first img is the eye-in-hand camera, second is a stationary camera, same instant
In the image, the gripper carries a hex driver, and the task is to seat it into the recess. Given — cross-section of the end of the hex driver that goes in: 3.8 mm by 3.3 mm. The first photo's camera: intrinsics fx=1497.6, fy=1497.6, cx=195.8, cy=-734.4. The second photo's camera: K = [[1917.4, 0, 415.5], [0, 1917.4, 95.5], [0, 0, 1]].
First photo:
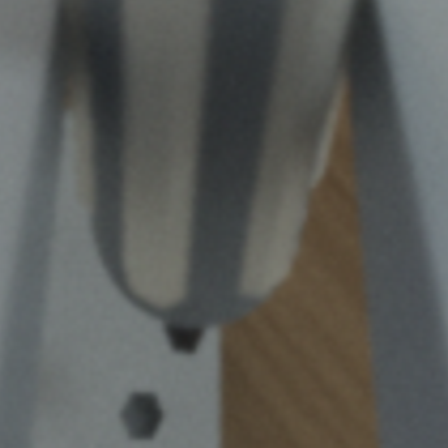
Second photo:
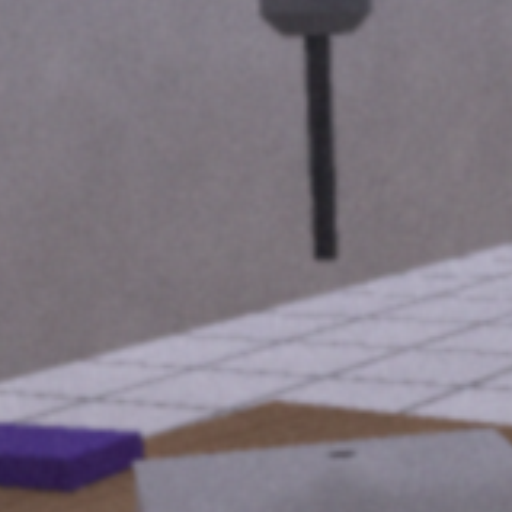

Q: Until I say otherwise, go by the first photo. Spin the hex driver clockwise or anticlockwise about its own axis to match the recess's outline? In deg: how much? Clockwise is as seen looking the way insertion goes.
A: Hard to tell from this view: somewhere between 15° clockwise and 13° anticlockwise. A closer look or another angle would help.
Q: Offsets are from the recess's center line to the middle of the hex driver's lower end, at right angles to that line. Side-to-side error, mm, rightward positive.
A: 5 mm
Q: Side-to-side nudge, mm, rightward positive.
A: -5 mm
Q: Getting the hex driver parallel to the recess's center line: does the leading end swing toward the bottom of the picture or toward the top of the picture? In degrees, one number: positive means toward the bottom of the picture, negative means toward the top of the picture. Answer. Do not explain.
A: +1
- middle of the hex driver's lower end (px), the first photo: (184,332)
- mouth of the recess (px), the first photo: (142,415)
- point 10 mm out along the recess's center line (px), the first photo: (140,388)
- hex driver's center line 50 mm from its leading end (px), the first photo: (202,131)
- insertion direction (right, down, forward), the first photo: [0.00, 0.76, 0.64]
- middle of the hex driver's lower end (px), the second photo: (325,259)
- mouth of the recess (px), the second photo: (342,454)
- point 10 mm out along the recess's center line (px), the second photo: (338,385)
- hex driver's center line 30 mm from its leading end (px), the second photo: (317,52)
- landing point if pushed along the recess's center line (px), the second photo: (335,447)
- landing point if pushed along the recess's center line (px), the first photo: (186,413)
